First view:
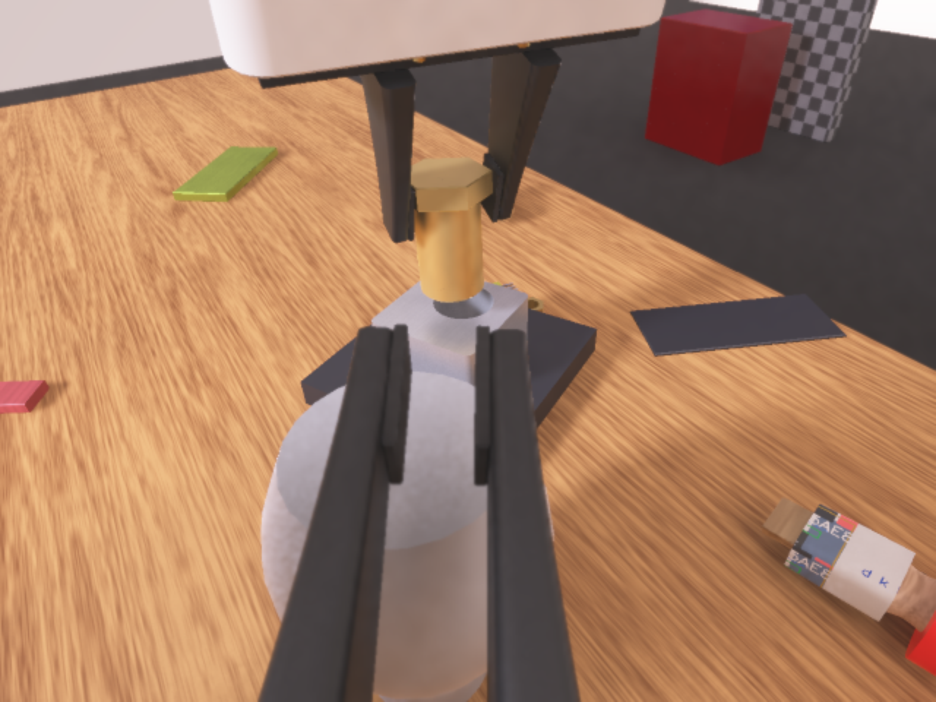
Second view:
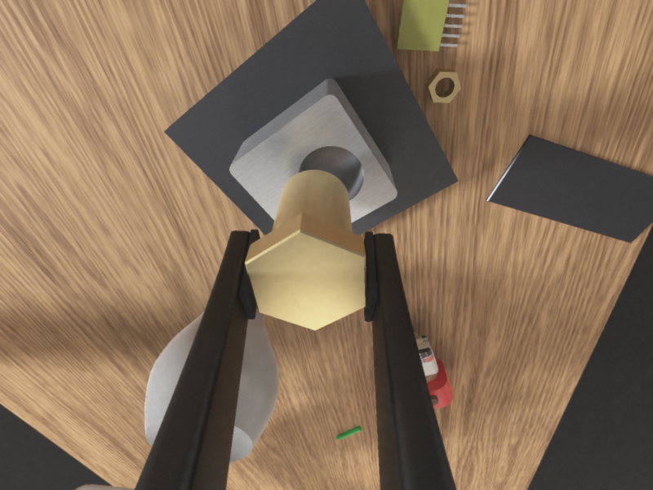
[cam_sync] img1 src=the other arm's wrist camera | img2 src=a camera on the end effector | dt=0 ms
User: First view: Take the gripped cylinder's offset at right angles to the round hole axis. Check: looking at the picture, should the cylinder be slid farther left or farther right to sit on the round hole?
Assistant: Farther right
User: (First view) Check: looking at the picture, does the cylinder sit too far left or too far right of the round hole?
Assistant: Too far left
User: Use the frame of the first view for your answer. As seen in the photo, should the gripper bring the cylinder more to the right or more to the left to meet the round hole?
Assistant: It should bring it more to the right.
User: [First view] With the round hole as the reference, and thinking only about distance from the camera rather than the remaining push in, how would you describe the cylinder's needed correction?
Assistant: Further from the camera
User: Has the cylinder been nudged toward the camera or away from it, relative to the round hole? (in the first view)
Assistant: Toward it
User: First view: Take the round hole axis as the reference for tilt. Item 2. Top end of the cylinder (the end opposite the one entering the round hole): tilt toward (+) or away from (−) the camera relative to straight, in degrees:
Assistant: -2°
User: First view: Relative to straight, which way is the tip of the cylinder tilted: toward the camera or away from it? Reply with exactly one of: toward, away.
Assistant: toward
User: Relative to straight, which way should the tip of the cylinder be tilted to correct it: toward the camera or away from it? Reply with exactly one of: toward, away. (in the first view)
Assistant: away
